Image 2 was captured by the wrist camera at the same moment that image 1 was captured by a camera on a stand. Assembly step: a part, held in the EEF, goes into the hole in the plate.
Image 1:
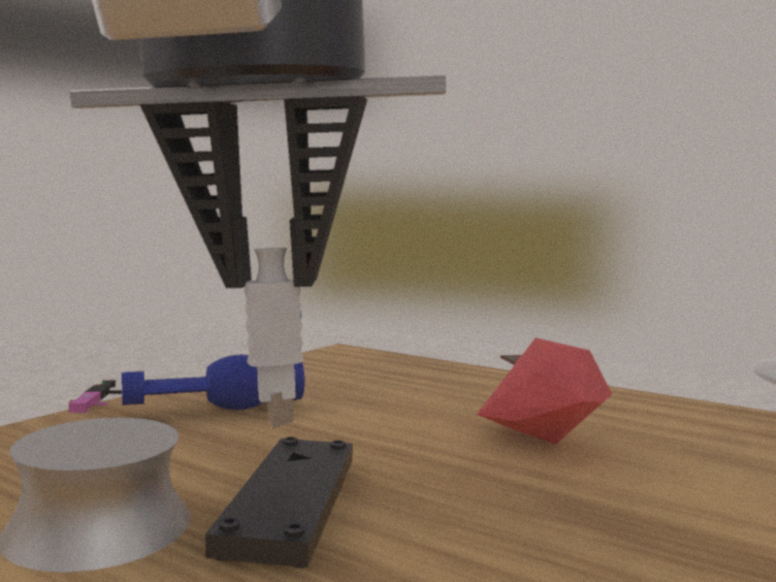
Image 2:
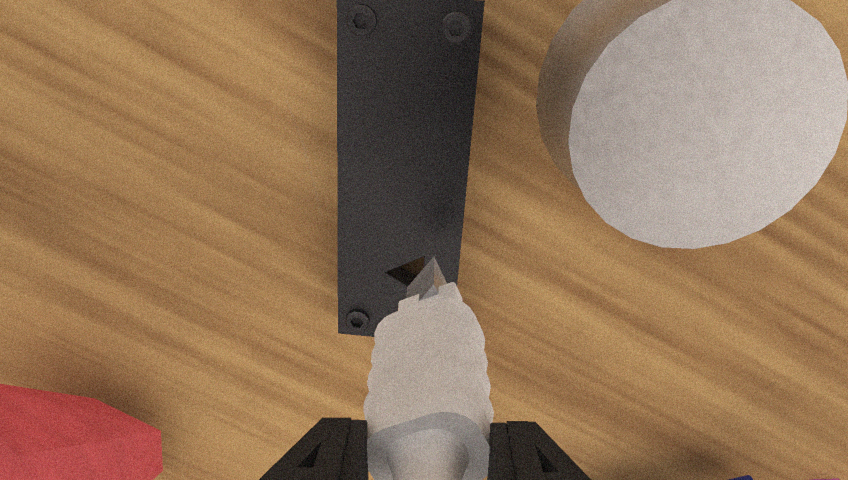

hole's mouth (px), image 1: (298, 457)
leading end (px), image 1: (278, 423)
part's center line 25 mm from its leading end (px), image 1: (275, 359)
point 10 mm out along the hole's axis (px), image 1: (298, 432)
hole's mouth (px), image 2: (410, 274)
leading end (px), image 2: (430, 277)
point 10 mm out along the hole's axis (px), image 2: (406, 295)
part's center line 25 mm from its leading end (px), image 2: (429, 342)
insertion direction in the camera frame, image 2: [0.08, -0.45, 0.89]
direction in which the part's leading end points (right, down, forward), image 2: [0.02, -0.44, 0.90]
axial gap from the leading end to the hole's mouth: 15.9 mm
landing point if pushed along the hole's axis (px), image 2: (435, 246)
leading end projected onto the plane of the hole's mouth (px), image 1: (277, 464)
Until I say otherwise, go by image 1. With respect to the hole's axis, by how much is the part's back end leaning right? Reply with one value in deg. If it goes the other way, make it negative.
-3
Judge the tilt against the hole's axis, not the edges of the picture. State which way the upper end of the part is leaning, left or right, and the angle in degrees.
Left, 3 degrees
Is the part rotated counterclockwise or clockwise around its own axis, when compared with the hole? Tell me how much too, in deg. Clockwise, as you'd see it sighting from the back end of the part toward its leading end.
27 degrees counterclockwise
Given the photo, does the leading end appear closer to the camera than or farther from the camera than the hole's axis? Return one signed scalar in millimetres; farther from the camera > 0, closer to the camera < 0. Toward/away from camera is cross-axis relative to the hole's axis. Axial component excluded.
-7.3
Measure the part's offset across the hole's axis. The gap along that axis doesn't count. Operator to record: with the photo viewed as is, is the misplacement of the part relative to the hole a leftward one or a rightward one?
Leftward
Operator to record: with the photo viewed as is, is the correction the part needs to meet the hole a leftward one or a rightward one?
Rightward
